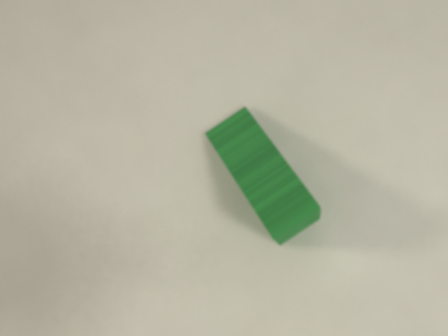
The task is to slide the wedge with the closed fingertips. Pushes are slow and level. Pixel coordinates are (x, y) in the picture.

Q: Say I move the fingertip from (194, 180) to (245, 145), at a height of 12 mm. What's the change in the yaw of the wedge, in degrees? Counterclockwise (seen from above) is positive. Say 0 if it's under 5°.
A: -29
